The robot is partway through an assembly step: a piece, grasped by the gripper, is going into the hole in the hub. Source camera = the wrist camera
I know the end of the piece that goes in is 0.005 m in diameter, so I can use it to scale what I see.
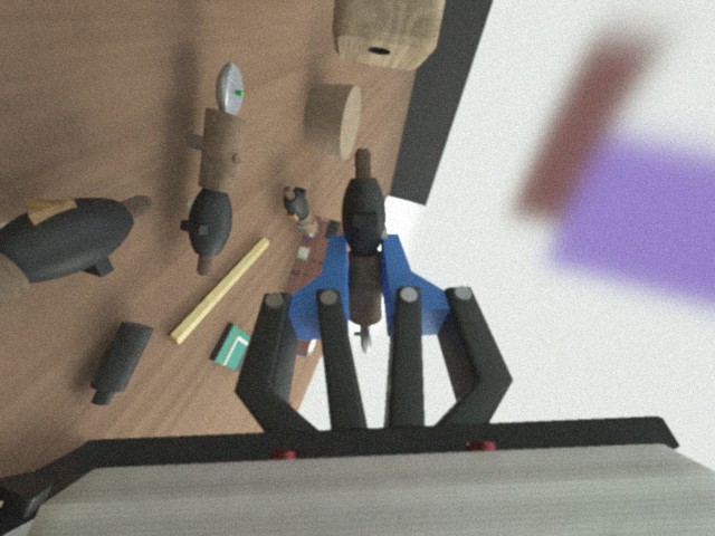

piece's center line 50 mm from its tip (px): (364, 293)
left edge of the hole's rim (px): (367, 49)
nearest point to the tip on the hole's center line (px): (365, 149)
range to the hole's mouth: 8.7 cm
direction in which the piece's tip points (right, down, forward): [-0.02, -0.92, -0.40]
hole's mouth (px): (379, 51)
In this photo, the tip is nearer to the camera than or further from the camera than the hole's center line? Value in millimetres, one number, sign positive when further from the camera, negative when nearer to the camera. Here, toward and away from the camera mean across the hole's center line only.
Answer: +9.8
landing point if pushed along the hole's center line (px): (374, 61)
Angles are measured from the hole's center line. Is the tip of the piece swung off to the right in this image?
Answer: No.
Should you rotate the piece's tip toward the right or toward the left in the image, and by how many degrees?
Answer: Toward the right, 9°
